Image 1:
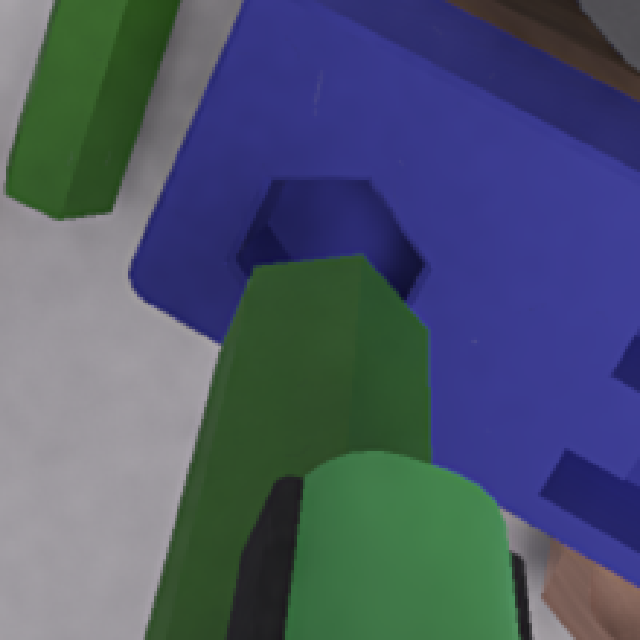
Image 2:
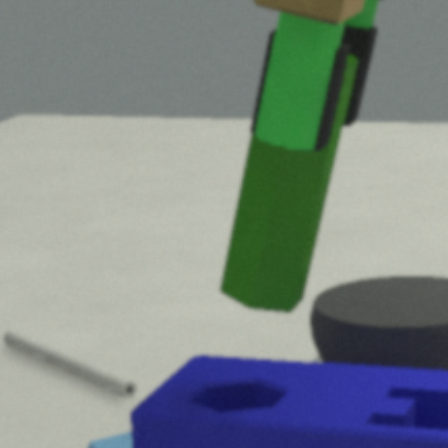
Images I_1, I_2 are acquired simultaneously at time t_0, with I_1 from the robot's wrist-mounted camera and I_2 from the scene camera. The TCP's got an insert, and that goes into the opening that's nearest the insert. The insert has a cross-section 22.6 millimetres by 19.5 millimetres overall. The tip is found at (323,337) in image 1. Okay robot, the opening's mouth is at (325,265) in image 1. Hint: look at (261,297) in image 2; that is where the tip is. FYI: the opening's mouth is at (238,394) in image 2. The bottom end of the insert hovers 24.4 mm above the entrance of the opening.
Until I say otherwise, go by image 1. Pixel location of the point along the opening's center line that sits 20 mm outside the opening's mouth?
(273,340)
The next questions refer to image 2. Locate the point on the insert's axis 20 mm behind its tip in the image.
(277,222)
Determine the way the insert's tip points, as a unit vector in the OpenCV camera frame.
[-0.18, 0.87, 0.46]
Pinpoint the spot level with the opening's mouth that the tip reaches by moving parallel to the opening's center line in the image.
(264,387)
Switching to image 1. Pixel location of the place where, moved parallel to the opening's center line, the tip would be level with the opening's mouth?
(380,244)
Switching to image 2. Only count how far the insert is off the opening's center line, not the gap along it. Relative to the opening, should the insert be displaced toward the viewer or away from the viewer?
Toward the viewer
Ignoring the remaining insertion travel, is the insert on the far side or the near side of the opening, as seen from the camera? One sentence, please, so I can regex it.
It is on the far side.
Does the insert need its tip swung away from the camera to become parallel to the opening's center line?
No
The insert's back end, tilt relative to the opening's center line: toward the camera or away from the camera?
Toward
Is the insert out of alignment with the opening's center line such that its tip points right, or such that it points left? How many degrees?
13 degrees left
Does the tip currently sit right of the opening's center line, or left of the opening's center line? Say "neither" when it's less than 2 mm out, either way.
Right
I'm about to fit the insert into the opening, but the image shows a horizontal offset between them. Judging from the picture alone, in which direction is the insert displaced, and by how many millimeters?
Right, 6.8 mm.
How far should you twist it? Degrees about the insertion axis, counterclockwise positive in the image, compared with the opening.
-2
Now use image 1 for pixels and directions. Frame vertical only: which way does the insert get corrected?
Toward the bottom
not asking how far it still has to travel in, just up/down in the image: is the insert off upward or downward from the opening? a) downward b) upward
b
